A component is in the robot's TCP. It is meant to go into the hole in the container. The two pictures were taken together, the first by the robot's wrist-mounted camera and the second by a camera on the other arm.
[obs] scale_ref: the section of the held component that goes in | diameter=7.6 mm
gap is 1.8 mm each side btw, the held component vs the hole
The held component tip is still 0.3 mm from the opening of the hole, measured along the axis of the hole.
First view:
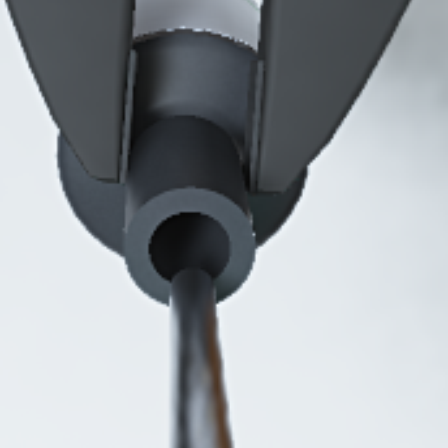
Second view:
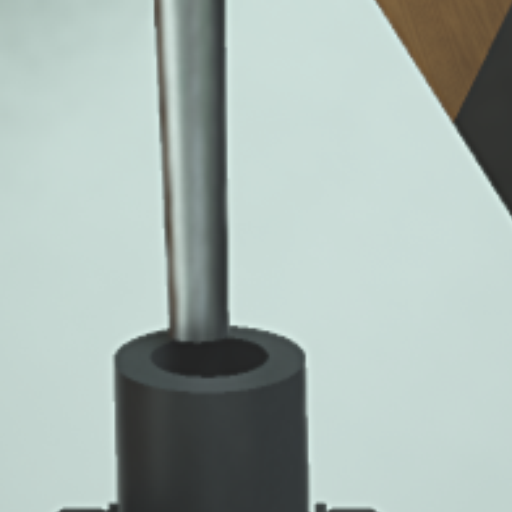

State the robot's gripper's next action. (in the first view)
Tilt the component's tail end 3° closer to the camera, pivoting on its leading end. Move the component 6 mm closer to the camera. Then push it straight in.

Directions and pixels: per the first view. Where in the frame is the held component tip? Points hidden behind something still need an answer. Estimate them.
(192, 287)

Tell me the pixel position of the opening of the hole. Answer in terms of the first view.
(189, 249)

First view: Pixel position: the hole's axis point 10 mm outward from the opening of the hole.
(192, 287)

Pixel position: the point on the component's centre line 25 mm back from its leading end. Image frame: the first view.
(198, 410)

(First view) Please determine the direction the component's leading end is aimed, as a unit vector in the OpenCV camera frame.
[0.00, -0.30, 0.95]

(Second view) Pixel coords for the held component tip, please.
(199, 333)

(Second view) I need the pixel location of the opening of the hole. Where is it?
(209, 355)

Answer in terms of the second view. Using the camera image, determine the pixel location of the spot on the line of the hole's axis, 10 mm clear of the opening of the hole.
(206, 249)

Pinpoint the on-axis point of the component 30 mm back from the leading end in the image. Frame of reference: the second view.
(190, 31)

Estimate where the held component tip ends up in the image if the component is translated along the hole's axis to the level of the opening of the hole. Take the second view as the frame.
(199, 336)

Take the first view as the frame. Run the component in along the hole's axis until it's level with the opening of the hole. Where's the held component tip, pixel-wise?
(192, 286)

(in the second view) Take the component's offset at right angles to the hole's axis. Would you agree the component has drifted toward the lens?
No

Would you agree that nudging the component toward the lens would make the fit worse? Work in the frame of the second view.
No
